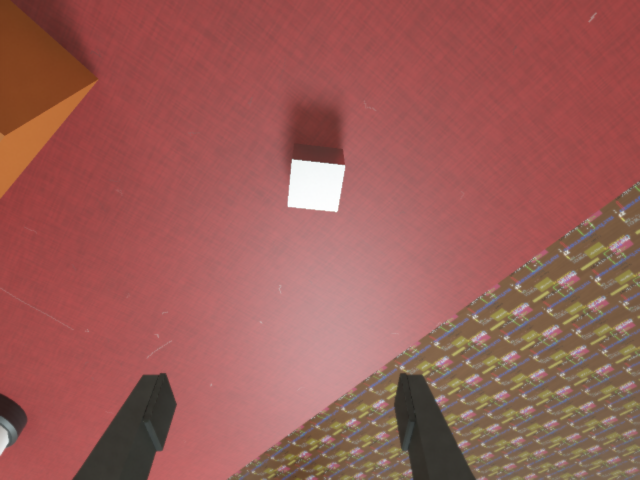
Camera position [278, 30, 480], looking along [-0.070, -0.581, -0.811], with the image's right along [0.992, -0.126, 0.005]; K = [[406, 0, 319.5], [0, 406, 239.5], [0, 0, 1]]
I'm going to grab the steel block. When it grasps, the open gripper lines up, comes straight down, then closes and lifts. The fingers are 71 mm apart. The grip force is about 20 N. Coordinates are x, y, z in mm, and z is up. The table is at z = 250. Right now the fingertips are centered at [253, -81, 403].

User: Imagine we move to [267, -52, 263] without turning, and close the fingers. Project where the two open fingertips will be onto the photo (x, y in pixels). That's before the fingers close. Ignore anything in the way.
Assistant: [253, 130] and [382, 131]

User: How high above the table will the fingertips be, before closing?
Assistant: 13 mm

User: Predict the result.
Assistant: The fingers miss it, and close on air.

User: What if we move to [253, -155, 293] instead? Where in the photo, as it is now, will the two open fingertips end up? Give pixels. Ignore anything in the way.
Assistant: [260, 305] and [371, 305]

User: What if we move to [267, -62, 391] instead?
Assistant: [208, 316] and [438, 316]

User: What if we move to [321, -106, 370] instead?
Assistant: [380, 341] and [554, 341]

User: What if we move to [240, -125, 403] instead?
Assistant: [177, 458] and [364, 458]

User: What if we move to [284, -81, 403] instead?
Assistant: [270, 380] and [497, 380]

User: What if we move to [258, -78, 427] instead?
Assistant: [160, 462] and [432, 461]

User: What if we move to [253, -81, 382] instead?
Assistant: [189, 337] and [387, 337]

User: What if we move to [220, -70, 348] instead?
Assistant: [126, 262] and [297, 262]
